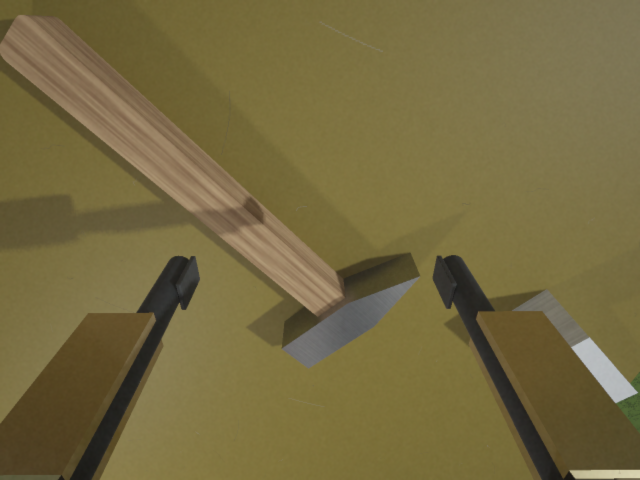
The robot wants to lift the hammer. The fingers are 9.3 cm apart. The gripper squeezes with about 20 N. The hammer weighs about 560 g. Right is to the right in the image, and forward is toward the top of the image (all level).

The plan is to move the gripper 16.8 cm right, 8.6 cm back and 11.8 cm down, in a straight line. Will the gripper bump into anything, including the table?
Yes.

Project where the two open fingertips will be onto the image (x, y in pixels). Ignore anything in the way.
(468, 269) and (584, 269)
